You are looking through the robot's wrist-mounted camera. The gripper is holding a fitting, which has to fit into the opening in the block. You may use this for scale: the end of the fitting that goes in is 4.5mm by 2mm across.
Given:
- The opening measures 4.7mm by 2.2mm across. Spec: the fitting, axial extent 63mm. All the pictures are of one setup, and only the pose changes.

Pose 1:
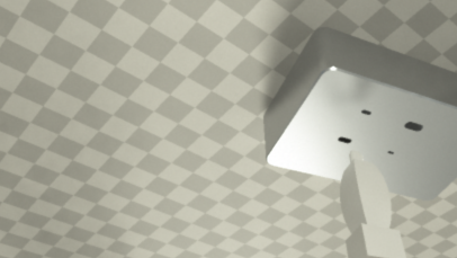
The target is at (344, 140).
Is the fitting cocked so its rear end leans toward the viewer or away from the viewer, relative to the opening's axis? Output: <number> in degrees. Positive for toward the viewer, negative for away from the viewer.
0.0
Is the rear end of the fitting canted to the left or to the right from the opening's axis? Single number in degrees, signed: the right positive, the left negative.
0.0
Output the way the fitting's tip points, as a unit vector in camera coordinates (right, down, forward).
[-0.09, -0.75, 0.66]

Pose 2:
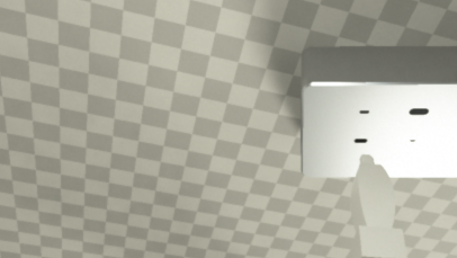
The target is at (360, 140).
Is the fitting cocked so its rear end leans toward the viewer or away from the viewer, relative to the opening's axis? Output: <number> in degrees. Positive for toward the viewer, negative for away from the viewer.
0.0
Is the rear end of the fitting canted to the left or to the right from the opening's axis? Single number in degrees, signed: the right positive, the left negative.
0.0
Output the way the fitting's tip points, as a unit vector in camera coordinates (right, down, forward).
[-0.01, -0.73, 0.69]

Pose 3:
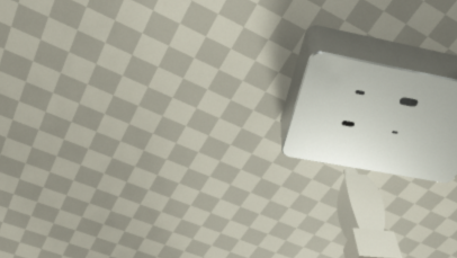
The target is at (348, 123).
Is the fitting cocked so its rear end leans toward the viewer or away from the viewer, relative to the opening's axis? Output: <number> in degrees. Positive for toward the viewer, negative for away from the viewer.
-1.4
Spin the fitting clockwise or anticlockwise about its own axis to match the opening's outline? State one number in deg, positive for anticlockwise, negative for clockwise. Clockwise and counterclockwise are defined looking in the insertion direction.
-0.5
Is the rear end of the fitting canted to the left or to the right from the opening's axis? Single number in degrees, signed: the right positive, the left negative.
+2.9
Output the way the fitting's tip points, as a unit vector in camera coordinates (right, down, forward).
[-0.10, -0.63, 0.77]
